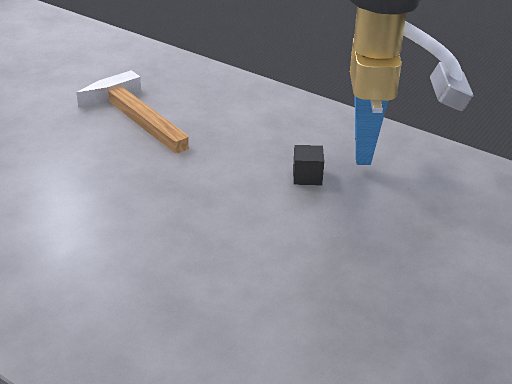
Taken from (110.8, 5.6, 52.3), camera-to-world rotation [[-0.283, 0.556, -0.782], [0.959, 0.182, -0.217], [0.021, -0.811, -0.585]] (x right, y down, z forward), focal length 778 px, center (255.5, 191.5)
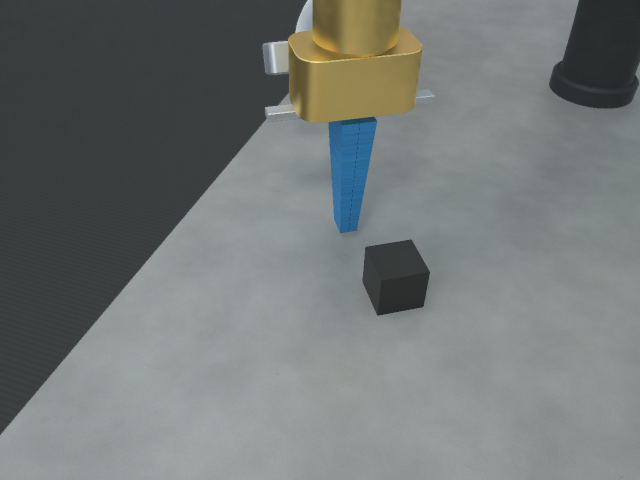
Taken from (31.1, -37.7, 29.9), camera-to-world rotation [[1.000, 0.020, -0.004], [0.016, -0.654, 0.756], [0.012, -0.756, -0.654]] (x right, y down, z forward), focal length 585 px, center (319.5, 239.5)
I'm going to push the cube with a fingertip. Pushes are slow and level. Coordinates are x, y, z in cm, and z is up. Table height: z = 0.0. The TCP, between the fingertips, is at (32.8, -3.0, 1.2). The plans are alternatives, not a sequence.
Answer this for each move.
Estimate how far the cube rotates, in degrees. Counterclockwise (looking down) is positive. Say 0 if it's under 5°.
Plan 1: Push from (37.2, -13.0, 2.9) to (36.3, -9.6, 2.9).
0
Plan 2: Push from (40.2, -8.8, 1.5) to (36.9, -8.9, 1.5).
0
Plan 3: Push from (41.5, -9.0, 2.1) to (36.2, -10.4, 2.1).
-34
